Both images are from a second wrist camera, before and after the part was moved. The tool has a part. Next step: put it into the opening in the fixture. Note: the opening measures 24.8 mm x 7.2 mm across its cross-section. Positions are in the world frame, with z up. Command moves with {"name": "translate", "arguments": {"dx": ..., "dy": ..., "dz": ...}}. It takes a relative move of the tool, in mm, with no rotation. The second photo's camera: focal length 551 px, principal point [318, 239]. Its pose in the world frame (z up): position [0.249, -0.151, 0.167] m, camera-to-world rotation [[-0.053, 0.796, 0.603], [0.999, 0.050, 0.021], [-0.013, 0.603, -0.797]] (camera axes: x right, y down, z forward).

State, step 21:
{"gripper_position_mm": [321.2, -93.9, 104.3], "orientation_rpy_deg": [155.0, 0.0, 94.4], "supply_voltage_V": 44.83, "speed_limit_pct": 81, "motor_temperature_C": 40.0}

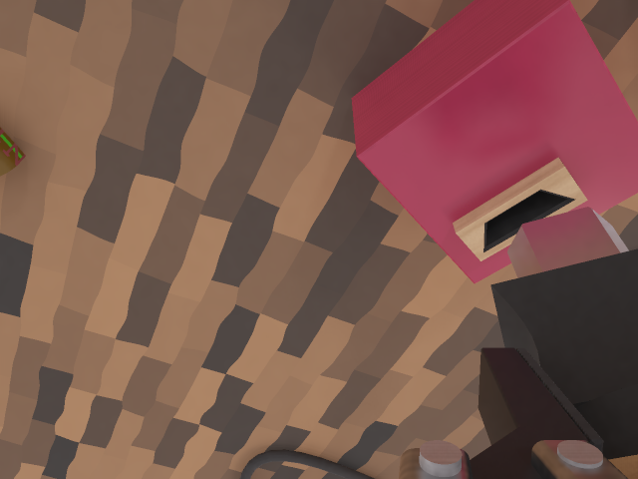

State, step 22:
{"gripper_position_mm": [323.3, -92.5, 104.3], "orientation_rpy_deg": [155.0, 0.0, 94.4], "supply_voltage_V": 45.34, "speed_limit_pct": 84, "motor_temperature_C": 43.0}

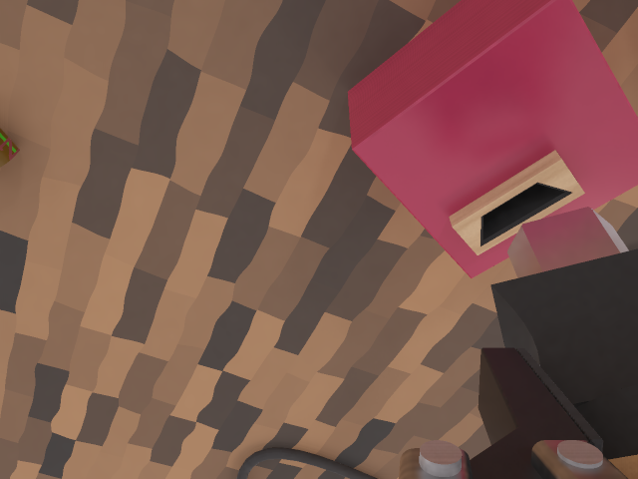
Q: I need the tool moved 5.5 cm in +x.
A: {"name": "translate", "arguments": {"dx": 55.0, "dy": 0.0, "dz": 0.0}}
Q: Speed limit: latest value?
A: 84%
